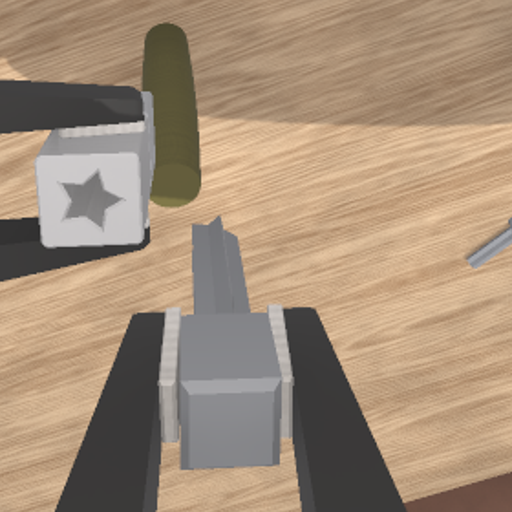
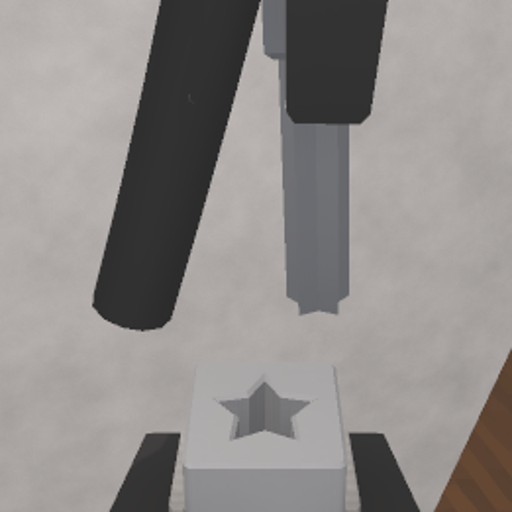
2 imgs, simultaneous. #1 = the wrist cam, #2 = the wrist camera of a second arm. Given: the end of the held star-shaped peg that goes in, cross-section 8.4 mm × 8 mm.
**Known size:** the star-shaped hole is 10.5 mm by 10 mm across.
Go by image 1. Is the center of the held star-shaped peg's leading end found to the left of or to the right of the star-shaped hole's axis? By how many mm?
Right, 21.7 mm
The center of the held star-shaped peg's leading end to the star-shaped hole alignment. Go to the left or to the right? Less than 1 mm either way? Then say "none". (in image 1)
Left
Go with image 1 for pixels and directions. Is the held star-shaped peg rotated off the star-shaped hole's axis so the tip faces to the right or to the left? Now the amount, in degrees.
Left, 1°
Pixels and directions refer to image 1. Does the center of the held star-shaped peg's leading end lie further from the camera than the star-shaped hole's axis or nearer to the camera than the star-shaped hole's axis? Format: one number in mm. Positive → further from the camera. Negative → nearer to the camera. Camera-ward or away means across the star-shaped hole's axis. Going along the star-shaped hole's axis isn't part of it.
+3.4
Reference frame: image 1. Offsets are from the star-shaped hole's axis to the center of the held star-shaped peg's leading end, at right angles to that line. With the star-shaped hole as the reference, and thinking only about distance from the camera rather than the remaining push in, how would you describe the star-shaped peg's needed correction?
Closer to the camera
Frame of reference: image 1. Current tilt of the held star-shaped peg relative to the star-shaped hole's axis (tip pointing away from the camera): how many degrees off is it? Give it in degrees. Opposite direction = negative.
+3
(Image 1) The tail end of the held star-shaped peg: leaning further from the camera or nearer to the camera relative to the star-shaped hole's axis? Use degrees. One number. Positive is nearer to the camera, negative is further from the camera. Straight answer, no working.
+3
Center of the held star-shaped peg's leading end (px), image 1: (212, 237)
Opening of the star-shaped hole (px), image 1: (89, 201)
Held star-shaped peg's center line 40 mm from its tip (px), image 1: (226, 376)
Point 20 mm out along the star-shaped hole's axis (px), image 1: (69, 259)
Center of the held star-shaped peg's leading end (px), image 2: (318, 301)
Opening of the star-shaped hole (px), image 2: (264, 408)
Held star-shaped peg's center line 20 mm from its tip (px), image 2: (315, 161)
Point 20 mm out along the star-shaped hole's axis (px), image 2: (264, 250)
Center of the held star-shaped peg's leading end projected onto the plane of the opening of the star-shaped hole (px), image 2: (317, 305)
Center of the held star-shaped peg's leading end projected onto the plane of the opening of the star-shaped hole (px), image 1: (212, 235)
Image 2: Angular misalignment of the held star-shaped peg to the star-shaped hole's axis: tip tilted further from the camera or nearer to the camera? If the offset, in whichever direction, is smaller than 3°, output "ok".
ok
